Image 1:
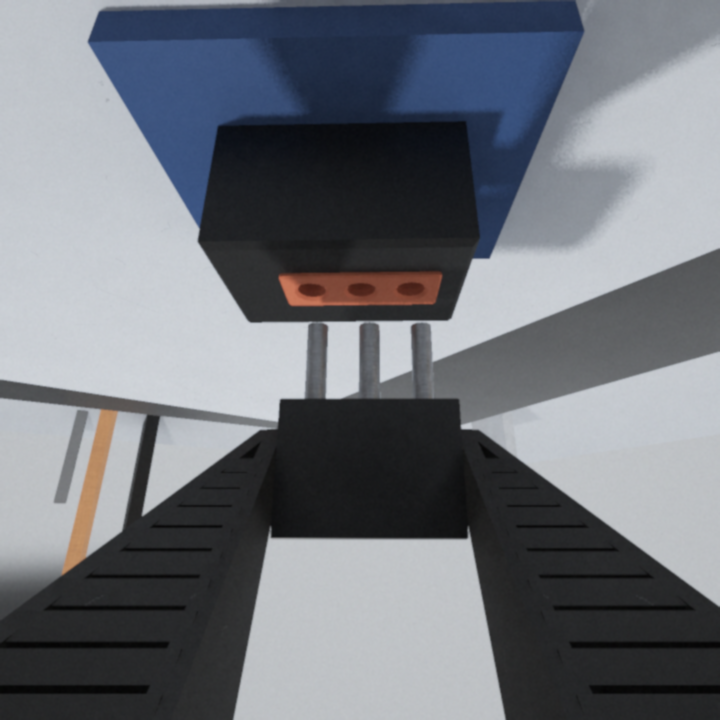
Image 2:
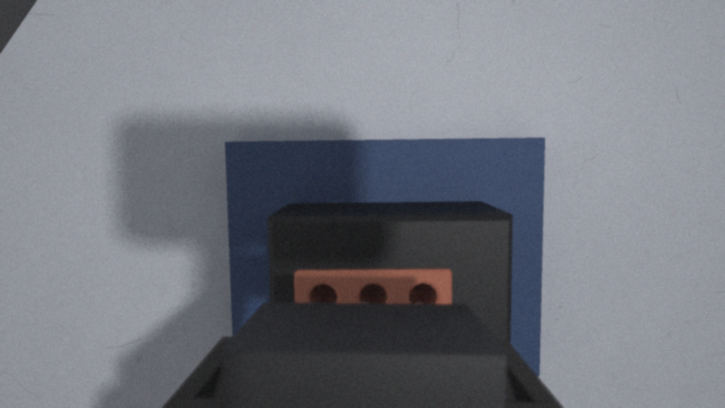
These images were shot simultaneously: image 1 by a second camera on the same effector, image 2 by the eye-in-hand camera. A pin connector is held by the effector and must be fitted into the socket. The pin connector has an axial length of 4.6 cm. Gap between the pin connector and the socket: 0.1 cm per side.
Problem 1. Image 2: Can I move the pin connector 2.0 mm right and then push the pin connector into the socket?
Not yet. Swing the pin connector's rear end 4° away from the camera, pivoting on its leading end. Then make that move, and guide it straight in.
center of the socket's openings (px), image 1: (361, 292)
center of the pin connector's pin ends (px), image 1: (369, 326)
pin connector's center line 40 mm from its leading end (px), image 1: (369, 507)
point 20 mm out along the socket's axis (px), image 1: (360, 369)
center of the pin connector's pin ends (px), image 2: (364, 312)
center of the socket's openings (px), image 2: (373, 298)
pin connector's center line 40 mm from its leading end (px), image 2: (364, 384)
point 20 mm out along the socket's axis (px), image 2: (374, 327)
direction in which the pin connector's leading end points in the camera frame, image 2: [0.01, -0.03, 1.00]
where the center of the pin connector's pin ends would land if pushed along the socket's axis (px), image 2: (364, 299)
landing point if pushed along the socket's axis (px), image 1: (369, 291)
